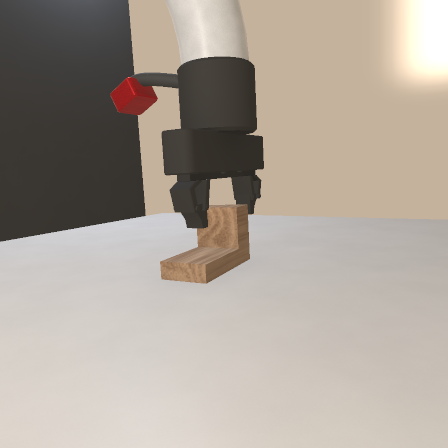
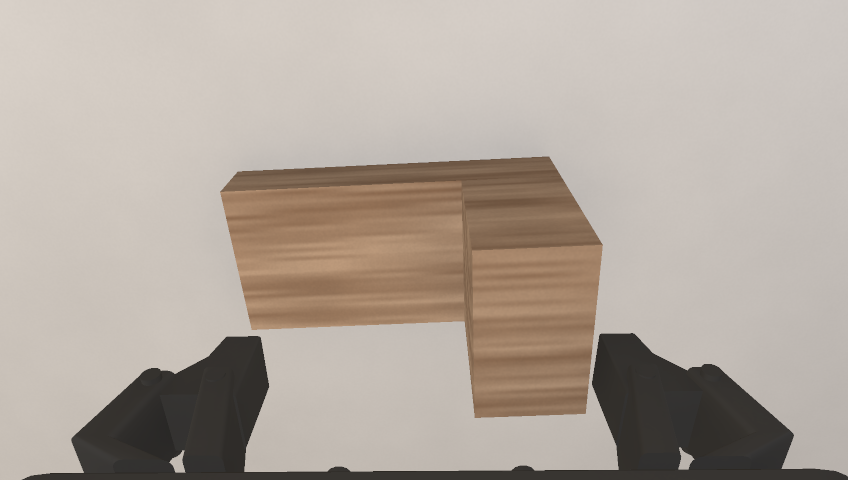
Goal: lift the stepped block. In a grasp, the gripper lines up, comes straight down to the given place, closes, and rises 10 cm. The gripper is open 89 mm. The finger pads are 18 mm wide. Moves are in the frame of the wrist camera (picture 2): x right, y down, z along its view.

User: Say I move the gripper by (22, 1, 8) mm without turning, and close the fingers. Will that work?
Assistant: Yes
